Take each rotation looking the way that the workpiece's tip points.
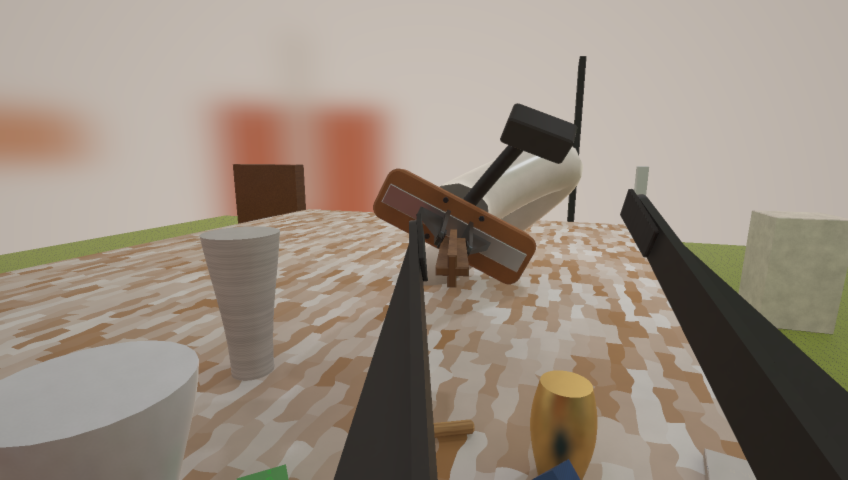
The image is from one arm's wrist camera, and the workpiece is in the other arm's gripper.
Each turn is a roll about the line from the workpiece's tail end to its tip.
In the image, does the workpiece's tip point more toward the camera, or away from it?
toward
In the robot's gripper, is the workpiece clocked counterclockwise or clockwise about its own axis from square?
clockwise
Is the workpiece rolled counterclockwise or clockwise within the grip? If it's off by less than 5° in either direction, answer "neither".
clockwise
